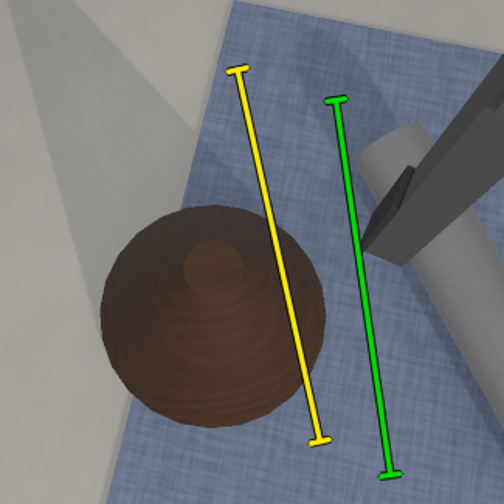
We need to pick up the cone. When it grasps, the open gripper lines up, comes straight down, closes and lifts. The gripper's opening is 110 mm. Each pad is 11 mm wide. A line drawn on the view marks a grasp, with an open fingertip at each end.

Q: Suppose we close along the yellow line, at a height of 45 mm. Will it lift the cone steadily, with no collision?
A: No.
